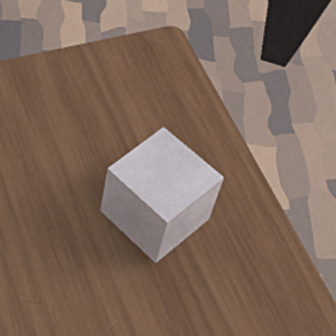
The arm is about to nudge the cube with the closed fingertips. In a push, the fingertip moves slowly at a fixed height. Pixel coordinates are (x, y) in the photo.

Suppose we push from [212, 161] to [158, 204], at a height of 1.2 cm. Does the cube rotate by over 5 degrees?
No
